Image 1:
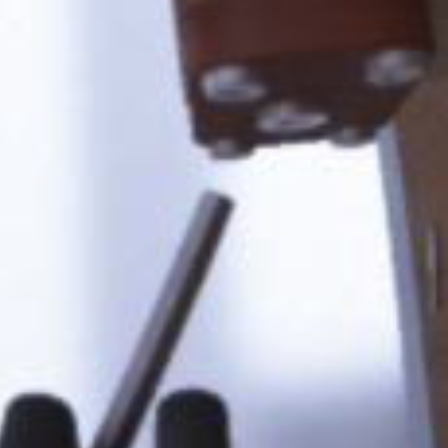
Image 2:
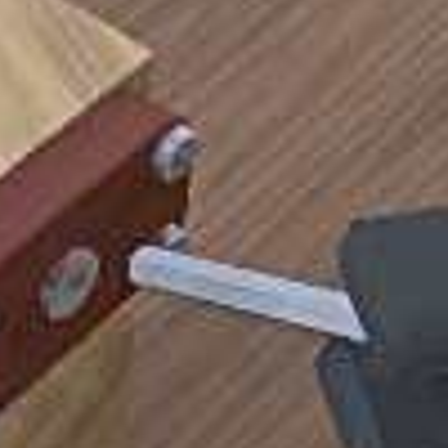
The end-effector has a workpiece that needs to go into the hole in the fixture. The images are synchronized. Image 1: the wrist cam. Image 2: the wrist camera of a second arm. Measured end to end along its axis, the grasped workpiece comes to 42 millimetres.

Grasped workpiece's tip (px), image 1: (220, 195)
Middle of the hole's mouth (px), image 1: (293, 122)
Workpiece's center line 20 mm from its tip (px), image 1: (158, 341)
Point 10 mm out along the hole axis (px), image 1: (300, 198)
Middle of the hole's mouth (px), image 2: (74, 286)
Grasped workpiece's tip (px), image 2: (141, 266)
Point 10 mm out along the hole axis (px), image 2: (140, 330)
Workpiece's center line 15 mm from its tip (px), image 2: (241, 292)
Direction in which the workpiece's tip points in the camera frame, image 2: [-0.72, -0.17, 0.67]
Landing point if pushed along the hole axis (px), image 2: (81, 227)
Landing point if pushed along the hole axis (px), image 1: (215, 128)
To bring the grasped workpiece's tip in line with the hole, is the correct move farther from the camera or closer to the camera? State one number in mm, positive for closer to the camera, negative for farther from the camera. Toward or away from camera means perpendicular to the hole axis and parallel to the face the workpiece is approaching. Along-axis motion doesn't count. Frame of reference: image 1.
-1.3
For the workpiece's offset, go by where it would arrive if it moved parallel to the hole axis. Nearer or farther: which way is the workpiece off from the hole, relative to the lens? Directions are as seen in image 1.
Nearer
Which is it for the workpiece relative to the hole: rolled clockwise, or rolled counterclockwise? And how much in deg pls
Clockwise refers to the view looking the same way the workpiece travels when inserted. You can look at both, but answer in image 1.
Unclear from this view: probably between 20° clockwise and 9° counterclockwise. A closer look or another angle would help.
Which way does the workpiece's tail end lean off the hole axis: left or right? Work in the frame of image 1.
Left
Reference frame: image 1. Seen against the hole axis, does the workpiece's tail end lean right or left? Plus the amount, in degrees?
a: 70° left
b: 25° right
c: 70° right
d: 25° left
d
